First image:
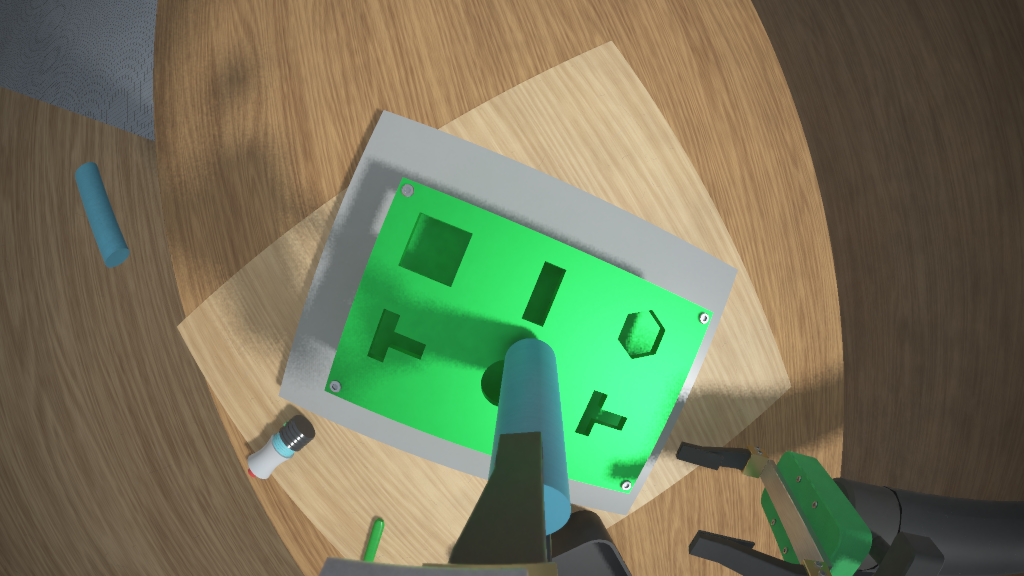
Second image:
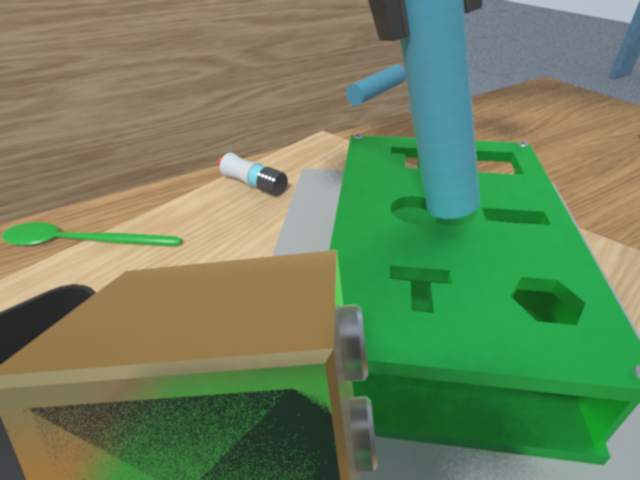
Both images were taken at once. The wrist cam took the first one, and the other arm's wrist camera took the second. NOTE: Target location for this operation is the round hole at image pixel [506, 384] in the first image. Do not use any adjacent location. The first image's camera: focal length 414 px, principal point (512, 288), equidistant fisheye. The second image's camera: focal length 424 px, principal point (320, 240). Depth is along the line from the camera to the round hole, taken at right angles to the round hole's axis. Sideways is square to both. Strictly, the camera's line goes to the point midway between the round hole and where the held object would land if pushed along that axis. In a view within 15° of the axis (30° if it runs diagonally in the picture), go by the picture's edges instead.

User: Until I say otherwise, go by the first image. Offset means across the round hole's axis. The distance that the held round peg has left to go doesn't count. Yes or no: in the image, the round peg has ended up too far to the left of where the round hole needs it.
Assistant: No
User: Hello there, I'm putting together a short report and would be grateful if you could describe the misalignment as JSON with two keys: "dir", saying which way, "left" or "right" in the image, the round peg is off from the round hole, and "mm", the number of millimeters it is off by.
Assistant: {"dir": "right", "mm": 15.7}
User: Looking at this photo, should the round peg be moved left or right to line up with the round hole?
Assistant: It should be moved left.
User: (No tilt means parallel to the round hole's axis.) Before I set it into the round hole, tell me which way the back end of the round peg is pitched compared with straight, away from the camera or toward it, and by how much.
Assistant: Away from the camera by 9°
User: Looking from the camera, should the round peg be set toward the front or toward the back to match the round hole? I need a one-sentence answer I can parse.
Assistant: It should be set toward the back.
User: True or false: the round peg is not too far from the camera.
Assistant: True
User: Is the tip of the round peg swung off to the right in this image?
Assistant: Yes.
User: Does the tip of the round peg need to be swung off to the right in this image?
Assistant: No.
